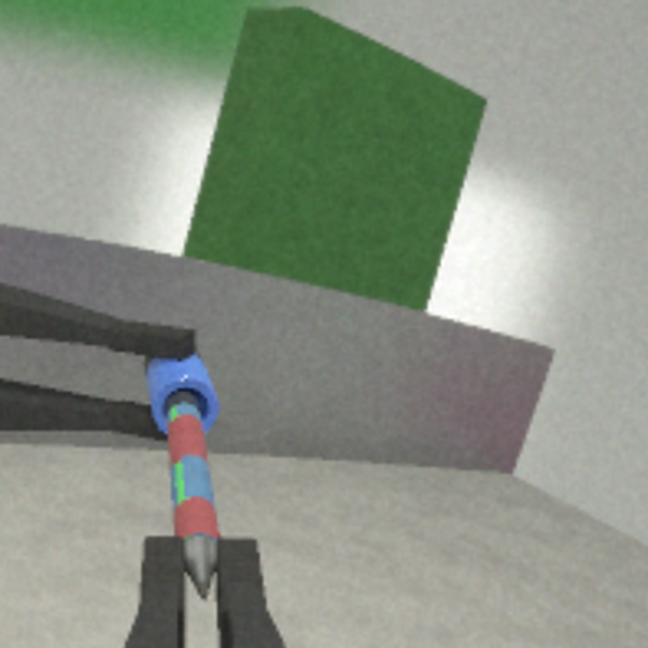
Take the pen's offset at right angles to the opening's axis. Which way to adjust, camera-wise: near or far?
Far.
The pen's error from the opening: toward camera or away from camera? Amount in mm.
Toward camera, 3 mm.
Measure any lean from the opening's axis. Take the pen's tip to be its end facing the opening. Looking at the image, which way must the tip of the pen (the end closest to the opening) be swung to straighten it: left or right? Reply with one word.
left
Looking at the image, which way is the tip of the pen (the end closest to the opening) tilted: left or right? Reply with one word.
right
